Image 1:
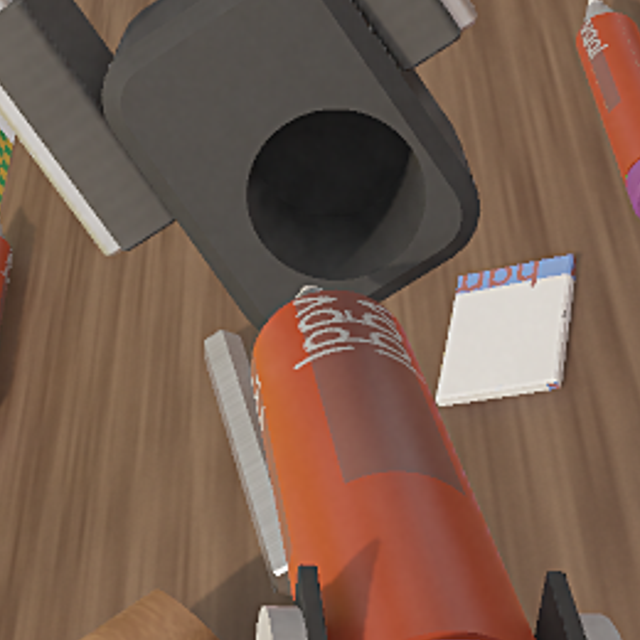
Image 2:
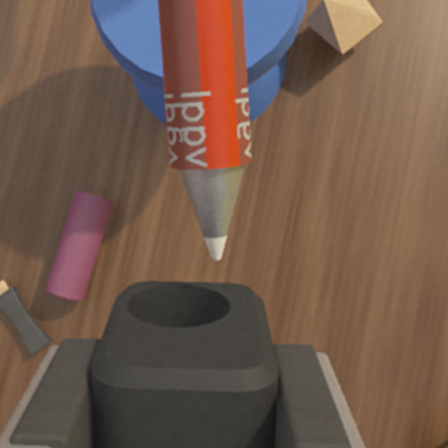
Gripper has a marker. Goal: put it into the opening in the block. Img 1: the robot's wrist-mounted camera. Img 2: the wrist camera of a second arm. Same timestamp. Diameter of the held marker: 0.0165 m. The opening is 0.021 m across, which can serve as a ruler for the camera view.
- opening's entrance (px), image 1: [335, 195]
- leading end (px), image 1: [309, 291]
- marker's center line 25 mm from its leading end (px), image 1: [338, 388]
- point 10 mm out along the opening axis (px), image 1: [338, 224]
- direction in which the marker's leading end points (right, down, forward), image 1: [-0.04, -0.18, 0.98]
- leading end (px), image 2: [216, 258]
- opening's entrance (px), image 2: [178, 304]
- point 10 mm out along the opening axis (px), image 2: [179, 257]
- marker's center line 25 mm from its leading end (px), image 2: [209, 138]
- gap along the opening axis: 8.0 mm
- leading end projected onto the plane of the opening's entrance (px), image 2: [215, 294]
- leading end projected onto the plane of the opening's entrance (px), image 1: [308, 266]
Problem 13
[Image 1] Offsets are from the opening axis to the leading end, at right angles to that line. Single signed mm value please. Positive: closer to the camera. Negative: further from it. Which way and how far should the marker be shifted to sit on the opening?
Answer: 8.6
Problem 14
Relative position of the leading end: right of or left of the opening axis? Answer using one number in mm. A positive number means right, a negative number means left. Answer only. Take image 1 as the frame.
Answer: -3.8
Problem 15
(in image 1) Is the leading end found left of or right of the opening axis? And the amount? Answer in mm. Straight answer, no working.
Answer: 3.8 mm left
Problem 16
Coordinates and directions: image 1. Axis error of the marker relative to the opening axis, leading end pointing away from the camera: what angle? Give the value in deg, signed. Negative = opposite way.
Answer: -1
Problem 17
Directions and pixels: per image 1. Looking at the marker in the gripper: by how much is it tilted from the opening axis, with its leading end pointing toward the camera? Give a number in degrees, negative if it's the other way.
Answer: 1
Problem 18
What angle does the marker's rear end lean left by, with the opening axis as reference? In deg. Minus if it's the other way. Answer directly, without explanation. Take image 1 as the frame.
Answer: -6
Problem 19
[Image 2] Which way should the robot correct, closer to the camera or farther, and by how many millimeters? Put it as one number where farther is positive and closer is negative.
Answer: -5.4 mm
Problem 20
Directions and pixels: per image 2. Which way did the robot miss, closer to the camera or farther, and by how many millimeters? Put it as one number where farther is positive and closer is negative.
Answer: +5.4 mm
